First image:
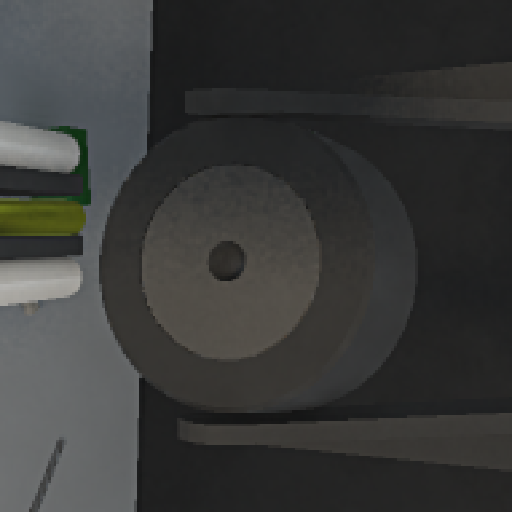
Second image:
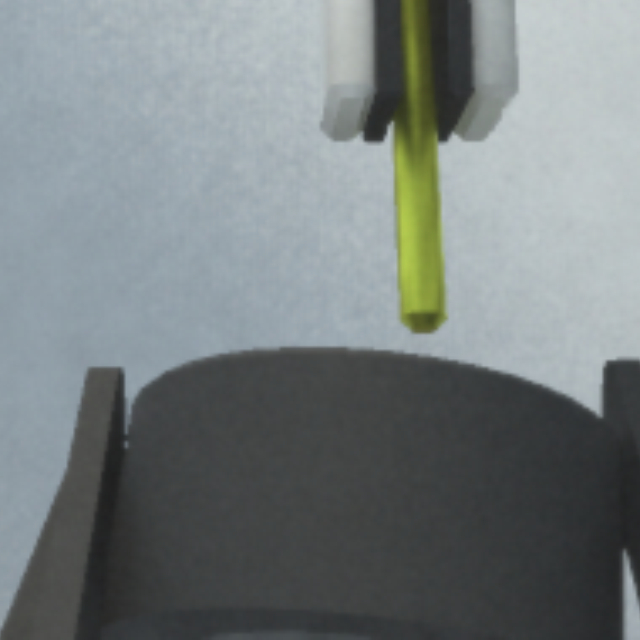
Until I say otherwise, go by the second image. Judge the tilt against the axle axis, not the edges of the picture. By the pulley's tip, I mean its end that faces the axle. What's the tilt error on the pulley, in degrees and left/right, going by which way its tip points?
6.2° right

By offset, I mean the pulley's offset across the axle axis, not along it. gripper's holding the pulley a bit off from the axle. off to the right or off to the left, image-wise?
to the left

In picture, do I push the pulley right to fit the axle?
Yes

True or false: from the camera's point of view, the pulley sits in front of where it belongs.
True
